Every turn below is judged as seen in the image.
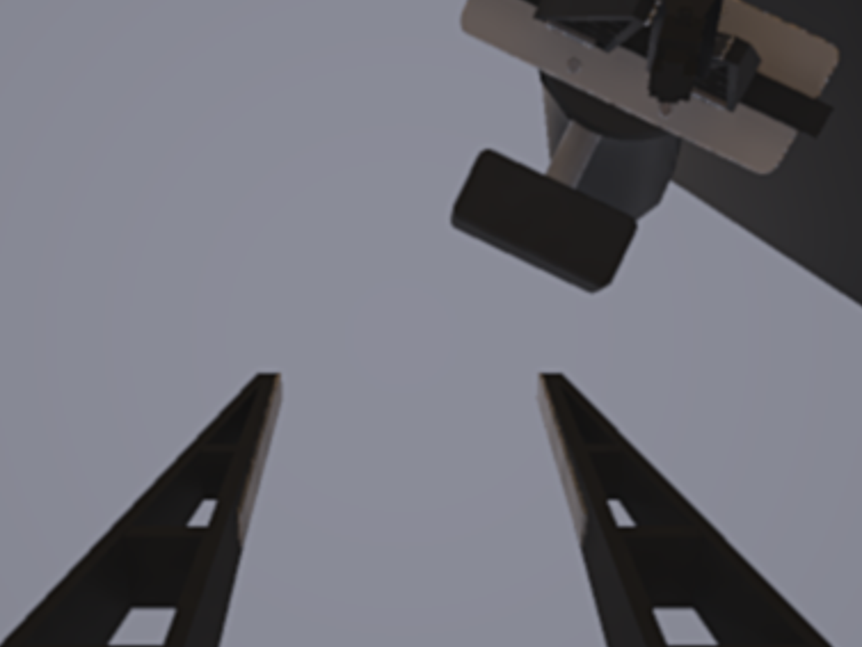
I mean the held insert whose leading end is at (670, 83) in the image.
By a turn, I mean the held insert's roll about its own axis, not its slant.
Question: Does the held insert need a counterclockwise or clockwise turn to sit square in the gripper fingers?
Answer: Clockwise
